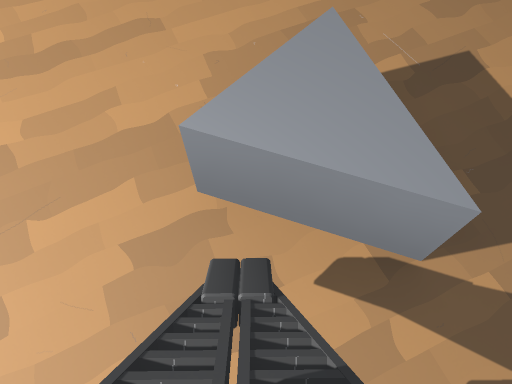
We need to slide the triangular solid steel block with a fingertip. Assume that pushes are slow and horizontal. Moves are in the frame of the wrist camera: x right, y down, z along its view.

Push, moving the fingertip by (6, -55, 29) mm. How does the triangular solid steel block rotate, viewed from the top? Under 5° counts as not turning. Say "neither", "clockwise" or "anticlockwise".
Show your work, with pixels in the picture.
The push goes from (240, 272) to (262, 90).
In the picture, it goes mostly up.
The center of mass is at (316, 143).
The push's line passes left of the center of mass.
Pushing up, left of the center of mass, turns it clockwise.
Answer: clockwise
